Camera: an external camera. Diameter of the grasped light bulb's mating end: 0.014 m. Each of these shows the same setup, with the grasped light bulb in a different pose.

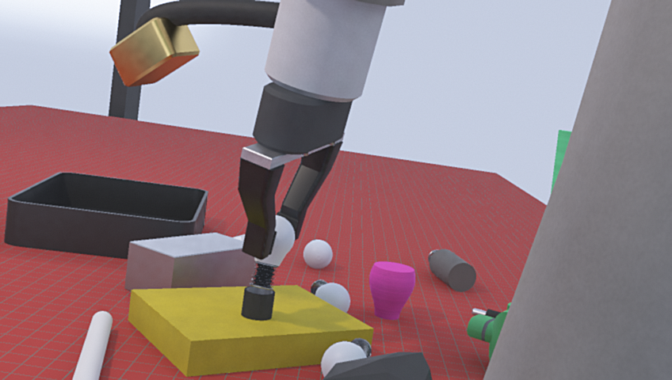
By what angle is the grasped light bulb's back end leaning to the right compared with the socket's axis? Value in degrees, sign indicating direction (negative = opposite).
6
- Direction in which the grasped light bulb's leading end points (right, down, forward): [-0.22, 0.97, -0.09]

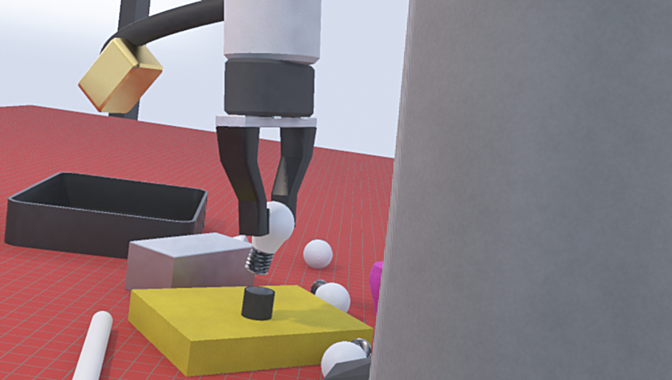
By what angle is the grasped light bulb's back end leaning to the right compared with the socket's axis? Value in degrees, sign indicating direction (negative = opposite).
11
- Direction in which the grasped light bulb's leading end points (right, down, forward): [-0.34, 0.92, 0.20]

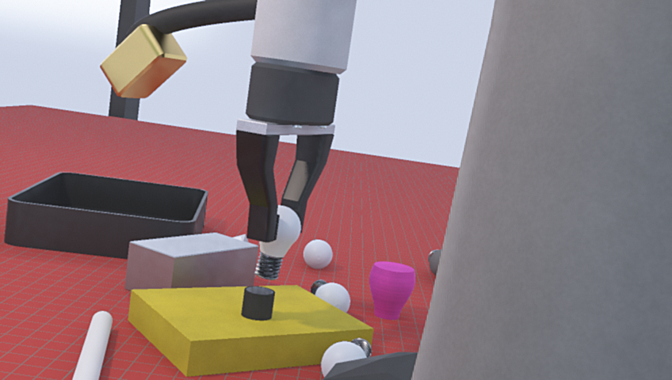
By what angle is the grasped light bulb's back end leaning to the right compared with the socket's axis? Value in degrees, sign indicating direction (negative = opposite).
7
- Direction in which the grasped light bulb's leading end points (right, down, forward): [-0.26, 0.95, 0.17]

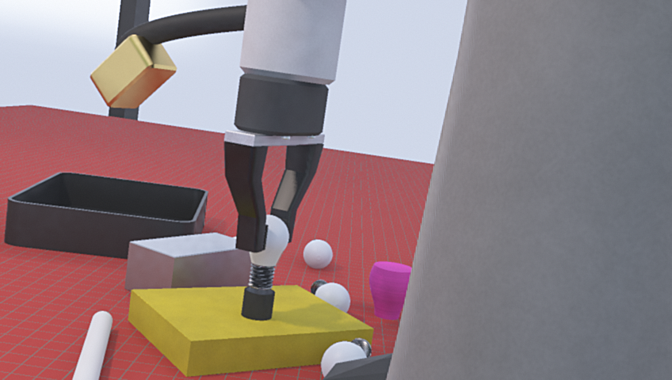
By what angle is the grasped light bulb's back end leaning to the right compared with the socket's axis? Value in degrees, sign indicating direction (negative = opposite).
0
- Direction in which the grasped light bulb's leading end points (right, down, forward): [-0.14, 0.98, 0.13]

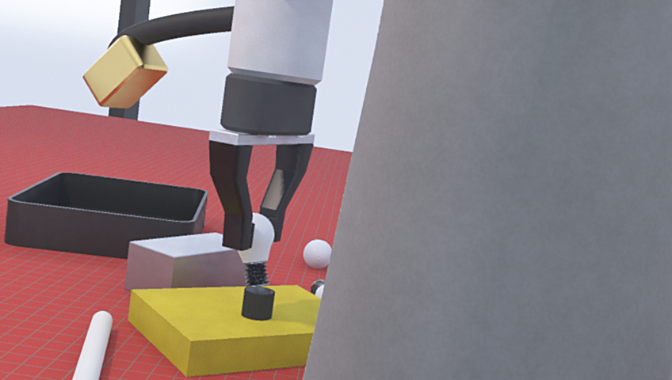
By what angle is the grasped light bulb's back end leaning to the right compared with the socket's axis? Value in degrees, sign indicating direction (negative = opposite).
-13
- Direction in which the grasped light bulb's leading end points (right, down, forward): [0.10, 0.99, -0.02]
